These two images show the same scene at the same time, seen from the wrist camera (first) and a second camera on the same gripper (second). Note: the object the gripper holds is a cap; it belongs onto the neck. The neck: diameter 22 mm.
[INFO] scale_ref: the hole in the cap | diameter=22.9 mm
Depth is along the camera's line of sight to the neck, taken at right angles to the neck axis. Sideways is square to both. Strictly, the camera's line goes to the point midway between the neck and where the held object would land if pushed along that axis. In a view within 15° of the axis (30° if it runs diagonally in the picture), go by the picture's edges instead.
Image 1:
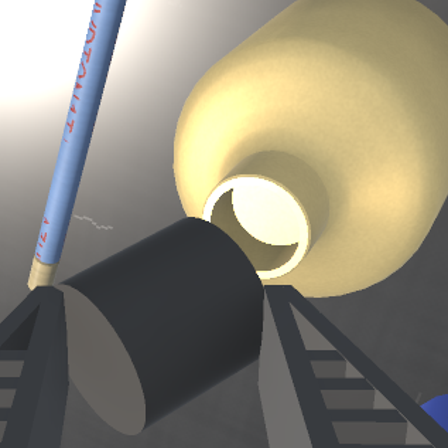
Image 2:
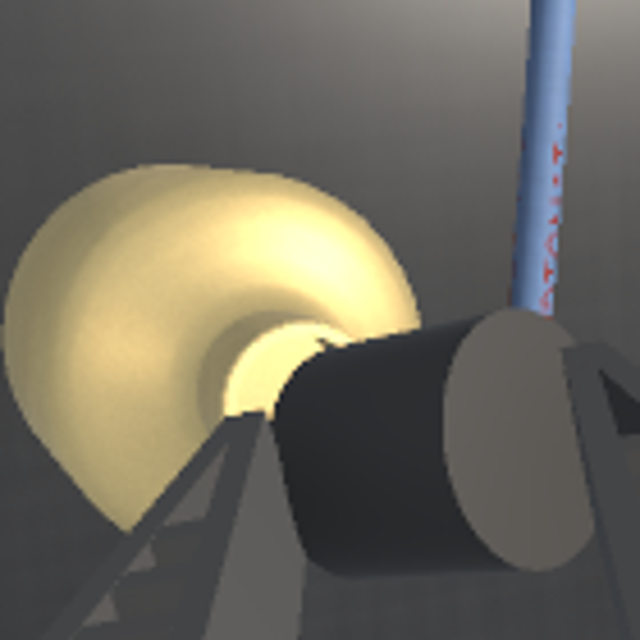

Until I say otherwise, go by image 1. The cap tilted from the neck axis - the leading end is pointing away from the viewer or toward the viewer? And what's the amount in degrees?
22° toward
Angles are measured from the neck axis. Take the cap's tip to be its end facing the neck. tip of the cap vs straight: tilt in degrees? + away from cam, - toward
-22°
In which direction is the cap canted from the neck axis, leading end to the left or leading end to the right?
Right
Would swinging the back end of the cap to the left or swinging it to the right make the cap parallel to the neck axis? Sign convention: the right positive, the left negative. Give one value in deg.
19
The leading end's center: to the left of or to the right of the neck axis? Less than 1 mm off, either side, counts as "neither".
Right
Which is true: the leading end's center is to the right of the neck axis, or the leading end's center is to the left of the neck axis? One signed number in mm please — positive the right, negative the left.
1.9
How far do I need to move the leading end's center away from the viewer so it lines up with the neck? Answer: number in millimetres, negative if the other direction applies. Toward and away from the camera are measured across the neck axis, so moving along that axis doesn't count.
2.7
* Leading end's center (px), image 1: [218, 289]
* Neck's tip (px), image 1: [254, 229]
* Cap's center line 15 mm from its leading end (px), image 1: [148, 329]
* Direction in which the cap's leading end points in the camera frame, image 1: [0.80, -0.45, 0.39]
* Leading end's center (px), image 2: [354, 462]
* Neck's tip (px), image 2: [302, 404]
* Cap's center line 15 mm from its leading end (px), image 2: [451, 449]
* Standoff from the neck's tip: 26.0 mm
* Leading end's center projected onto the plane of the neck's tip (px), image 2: [283, 421]
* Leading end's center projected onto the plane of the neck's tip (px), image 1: [270, 225]
